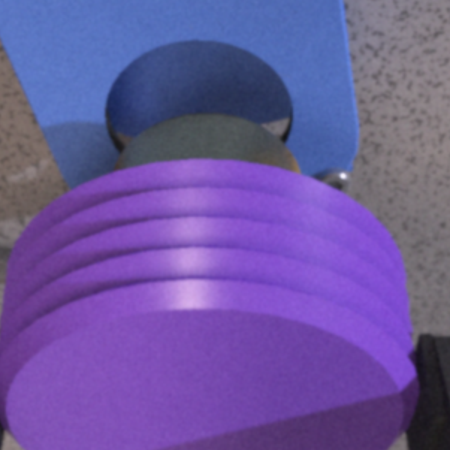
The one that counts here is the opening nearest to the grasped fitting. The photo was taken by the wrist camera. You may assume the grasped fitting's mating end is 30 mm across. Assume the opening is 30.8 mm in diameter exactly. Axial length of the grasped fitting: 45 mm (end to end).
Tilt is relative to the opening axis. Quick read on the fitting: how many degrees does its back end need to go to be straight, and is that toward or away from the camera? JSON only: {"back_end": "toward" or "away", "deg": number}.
{"back_end": "toward", "deg": 2.9}

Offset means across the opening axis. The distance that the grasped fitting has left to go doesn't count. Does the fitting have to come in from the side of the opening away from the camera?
Yes

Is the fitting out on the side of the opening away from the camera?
Yes

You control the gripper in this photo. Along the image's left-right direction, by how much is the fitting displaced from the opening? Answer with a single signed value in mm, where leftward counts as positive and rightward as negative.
-1.3 mm

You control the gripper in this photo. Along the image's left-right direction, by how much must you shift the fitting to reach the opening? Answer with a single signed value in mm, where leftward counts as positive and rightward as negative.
+1.3 mm

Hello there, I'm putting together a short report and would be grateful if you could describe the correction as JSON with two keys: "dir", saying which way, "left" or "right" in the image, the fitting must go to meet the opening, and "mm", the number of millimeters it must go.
{"dir": "left", "mm": 1.3}
